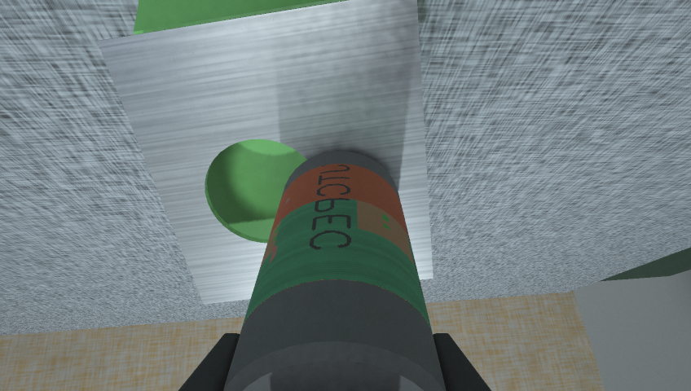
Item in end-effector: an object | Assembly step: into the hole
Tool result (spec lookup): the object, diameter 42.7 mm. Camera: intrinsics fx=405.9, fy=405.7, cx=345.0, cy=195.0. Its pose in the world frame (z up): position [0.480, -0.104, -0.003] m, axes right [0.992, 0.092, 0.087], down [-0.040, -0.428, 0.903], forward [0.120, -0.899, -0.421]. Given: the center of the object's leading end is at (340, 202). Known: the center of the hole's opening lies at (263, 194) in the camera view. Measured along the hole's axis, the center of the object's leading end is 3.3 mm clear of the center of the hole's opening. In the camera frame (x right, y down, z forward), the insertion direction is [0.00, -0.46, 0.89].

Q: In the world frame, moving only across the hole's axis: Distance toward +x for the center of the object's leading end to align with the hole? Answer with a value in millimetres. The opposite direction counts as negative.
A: -29
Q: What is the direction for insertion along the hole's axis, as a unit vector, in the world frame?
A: [0.13, -0.60, -0.79]
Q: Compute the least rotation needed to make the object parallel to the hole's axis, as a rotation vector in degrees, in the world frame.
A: [0, 0, 0]
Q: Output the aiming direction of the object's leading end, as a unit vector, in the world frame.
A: [0.13, -0.59, -0.79]
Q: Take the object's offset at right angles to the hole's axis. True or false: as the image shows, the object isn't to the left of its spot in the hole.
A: True
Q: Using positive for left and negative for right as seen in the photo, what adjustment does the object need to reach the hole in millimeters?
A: +28 mm
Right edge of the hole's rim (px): (321, 206)
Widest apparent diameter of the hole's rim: 119 px
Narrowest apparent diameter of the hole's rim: 102 px
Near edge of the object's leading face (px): (352, 155)
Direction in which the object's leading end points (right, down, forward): [0.00, -0.47, 0.88]
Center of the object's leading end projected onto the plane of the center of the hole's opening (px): (340, 198)
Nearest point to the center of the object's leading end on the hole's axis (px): (262, 198)
